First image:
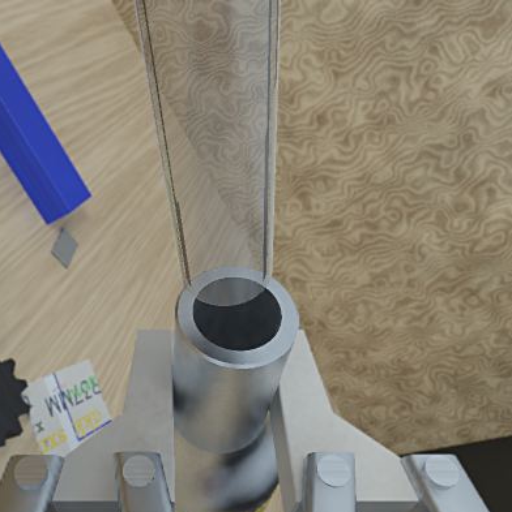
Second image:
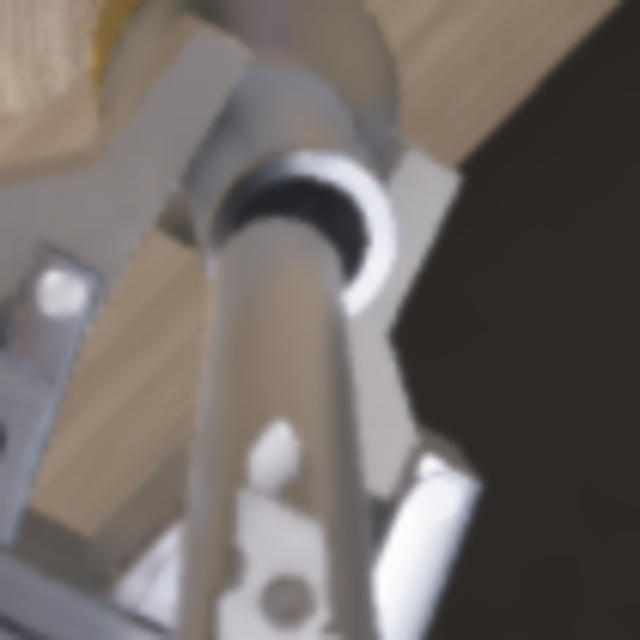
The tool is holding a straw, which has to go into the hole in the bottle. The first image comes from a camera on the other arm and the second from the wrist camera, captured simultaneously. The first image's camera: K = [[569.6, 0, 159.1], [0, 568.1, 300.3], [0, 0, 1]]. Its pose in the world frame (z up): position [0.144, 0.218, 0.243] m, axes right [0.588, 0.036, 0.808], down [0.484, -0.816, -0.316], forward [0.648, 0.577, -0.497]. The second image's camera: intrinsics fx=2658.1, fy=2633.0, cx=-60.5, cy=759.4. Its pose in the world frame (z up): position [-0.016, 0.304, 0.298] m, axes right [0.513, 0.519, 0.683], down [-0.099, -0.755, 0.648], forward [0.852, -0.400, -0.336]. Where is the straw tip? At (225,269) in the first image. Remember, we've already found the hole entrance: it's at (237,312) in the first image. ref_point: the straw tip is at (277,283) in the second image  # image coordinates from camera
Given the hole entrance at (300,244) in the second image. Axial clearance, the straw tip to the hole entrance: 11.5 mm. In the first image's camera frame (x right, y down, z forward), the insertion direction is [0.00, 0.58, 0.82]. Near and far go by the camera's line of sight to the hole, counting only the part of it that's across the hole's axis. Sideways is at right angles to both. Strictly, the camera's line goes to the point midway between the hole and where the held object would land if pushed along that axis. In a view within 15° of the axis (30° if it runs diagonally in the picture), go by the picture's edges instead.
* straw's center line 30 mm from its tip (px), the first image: (208,22)
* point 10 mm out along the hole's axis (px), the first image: (246,266)
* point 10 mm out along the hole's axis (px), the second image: (312,278)
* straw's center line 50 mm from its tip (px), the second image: (276,438)
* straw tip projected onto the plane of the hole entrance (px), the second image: (263,244)
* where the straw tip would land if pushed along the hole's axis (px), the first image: (217,321)
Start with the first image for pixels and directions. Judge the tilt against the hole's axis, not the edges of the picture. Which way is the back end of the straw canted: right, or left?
It's canted left.
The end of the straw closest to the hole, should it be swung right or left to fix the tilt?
It should be swung left.
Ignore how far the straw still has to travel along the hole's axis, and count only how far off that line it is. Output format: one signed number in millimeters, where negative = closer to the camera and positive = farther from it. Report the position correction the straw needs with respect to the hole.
2.1
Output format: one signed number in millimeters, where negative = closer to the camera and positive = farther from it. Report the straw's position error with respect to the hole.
-2.1
